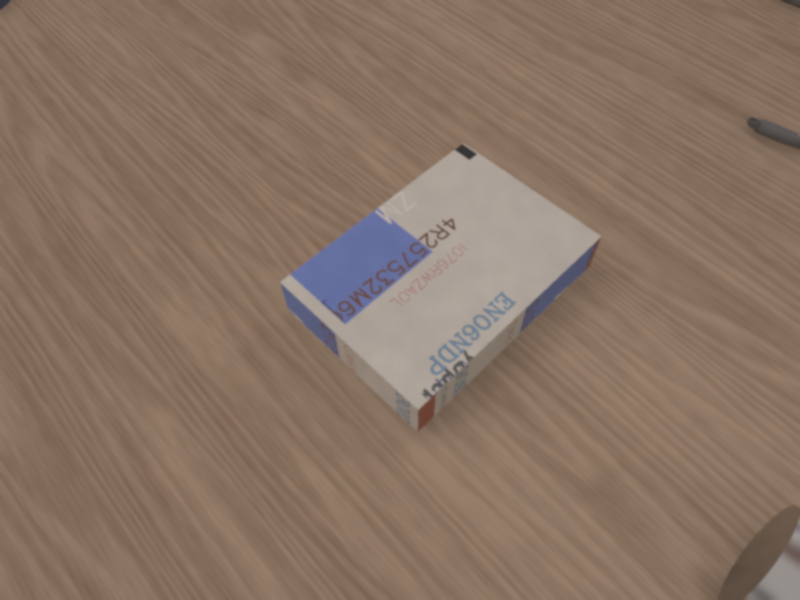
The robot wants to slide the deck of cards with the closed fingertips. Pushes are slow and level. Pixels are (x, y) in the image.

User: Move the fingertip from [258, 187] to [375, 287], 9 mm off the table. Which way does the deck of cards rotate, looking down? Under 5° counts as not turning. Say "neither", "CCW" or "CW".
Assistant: CCW
